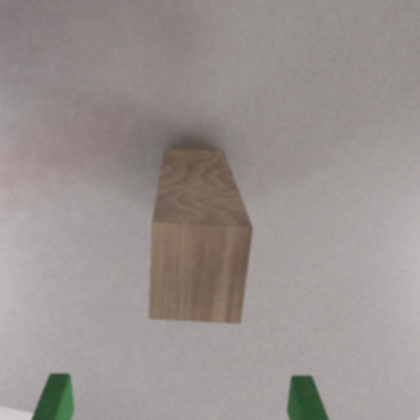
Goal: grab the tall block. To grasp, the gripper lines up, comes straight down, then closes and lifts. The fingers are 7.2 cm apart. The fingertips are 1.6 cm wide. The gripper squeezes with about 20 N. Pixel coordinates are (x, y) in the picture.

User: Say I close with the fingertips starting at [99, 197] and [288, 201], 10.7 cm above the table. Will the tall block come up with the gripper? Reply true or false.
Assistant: true
